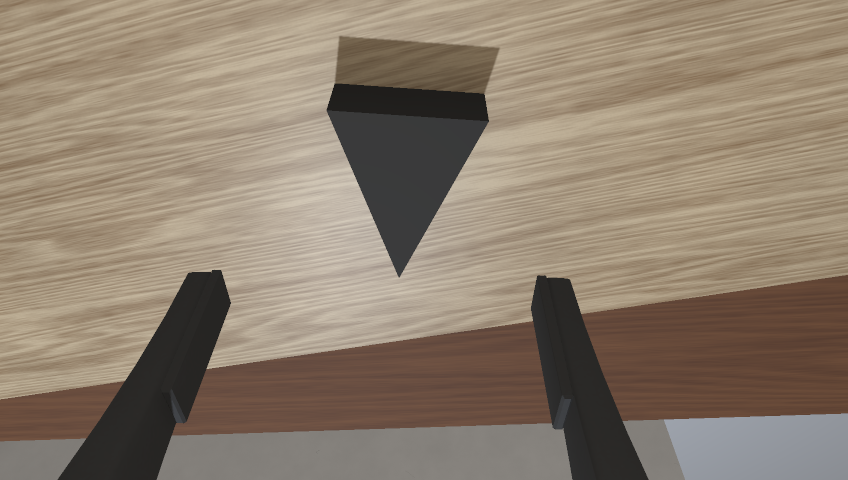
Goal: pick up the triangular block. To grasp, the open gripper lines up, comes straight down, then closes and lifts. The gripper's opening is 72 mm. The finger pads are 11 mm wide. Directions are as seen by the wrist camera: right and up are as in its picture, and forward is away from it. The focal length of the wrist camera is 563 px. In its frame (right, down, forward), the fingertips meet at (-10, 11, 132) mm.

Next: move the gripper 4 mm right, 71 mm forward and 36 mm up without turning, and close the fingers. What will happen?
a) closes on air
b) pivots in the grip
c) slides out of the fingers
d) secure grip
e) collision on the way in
d

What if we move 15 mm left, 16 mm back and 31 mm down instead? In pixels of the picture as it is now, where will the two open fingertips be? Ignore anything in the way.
(129, 444) and (478, 450)

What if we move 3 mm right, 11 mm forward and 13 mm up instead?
(253, 232) and (536, 237)
